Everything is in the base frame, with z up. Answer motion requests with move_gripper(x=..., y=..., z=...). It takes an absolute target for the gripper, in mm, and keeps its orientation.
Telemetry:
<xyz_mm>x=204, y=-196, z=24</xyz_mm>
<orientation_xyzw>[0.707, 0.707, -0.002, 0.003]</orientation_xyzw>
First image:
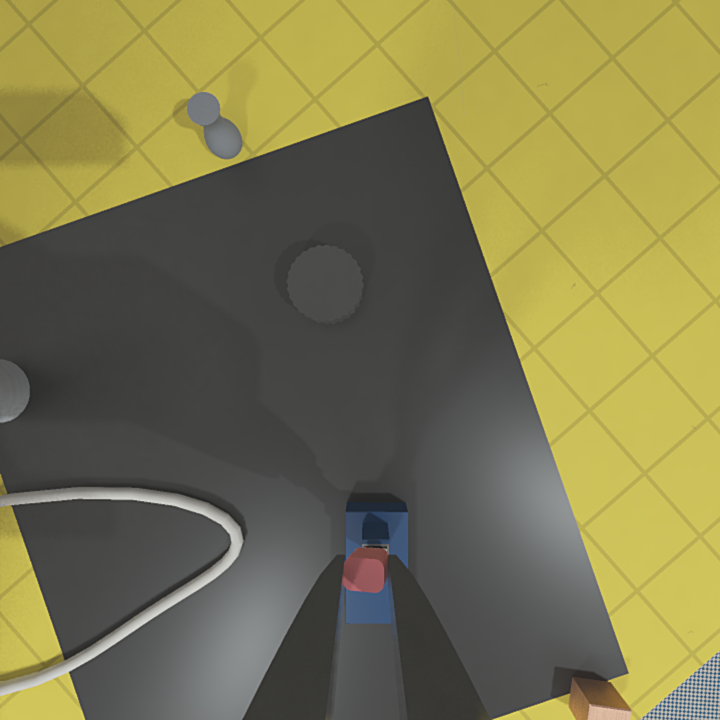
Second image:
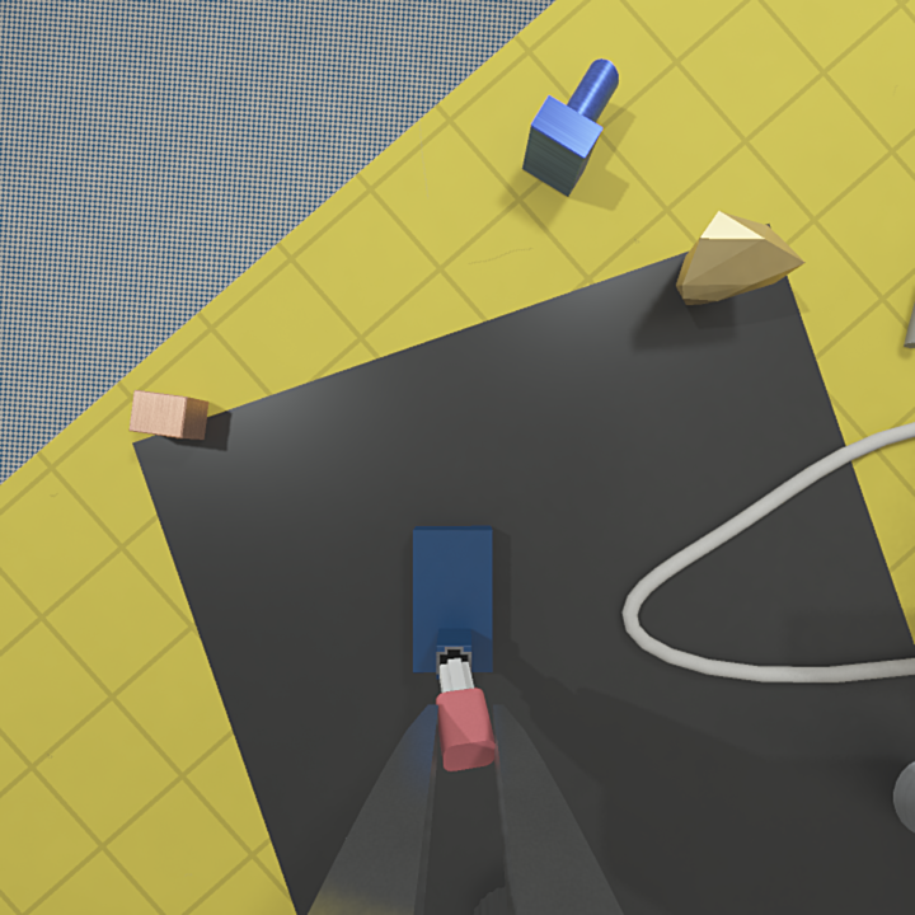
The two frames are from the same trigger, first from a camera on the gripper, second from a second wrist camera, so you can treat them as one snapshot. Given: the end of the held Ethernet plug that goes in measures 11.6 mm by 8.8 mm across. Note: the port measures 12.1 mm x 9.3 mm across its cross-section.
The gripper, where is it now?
x=204, y=-196, z=24
